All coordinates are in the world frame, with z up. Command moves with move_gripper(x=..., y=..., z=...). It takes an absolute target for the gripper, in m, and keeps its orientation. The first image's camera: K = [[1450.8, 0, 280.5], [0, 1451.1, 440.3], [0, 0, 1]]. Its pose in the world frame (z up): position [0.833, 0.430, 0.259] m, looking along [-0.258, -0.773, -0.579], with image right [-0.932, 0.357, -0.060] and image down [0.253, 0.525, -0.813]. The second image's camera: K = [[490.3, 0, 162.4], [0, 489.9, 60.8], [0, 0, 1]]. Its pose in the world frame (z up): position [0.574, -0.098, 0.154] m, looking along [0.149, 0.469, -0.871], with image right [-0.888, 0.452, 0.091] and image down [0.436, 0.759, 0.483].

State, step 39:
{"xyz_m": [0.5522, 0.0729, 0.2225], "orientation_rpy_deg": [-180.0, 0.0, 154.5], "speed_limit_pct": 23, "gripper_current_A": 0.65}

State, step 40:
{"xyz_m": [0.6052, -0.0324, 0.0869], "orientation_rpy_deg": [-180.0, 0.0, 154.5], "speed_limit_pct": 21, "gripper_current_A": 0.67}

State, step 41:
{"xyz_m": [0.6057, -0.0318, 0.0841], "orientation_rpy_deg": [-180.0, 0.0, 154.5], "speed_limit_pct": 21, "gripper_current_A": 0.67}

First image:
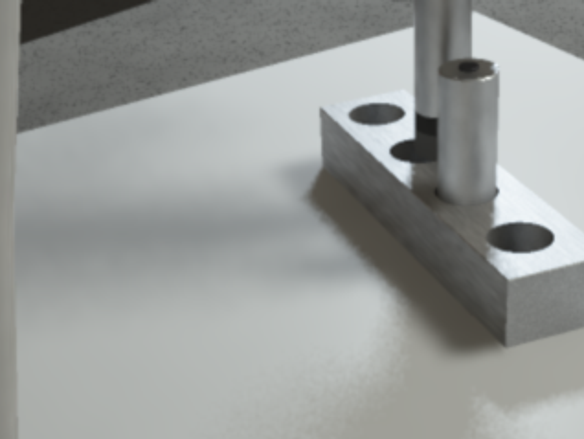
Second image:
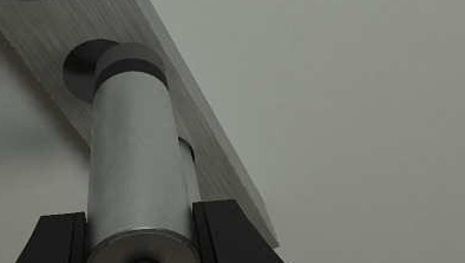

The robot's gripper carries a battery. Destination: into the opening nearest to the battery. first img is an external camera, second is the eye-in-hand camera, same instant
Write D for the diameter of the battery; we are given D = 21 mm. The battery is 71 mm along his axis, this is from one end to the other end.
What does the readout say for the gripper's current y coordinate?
-0.0318 m
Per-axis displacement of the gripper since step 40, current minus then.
[0.0005, 0.0006, -0.0028]
